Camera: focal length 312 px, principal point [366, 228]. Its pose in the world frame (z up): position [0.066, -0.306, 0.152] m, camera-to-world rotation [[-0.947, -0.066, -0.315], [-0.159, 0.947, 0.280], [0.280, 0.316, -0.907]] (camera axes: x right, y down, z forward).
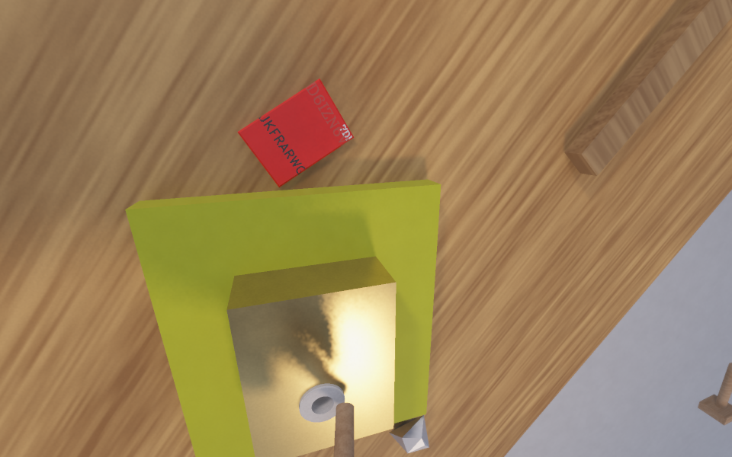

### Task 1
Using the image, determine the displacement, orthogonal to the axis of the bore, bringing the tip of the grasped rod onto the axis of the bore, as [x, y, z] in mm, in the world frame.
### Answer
[7.3, 1.3, 0.0]
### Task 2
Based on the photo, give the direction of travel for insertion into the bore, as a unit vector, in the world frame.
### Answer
[0.00, 0.00, -1.00]
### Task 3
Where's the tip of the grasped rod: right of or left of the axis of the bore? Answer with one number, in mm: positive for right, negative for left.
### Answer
7.4
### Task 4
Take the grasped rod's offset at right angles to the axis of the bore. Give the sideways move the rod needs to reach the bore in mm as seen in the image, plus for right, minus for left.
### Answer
-7.4 mm
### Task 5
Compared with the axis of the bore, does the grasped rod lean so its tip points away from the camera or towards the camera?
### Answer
Towards
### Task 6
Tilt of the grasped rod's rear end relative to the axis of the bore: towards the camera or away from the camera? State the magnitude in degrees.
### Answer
Away, 10 deg
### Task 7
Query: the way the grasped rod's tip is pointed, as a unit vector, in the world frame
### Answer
[-0.21, -0.24, -0.95]
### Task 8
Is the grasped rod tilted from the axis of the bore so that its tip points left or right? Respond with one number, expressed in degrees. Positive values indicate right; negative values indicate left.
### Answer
15
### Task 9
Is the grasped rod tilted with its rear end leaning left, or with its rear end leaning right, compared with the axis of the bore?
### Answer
Left
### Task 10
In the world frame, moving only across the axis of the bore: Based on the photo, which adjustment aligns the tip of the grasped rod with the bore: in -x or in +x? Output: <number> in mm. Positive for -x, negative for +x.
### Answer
-7.3
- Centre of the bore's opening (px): [322, 405]
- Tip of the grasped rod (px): [345, 407]
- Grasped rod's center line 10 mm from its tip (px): [344, 438]
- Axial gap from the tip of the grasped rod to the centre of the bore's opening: 3.2 mm
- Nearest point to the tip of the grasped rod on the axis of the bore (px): [324, 412]
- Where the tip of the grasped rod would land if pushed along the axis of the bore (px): [343, 400]
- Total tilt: 18 deg
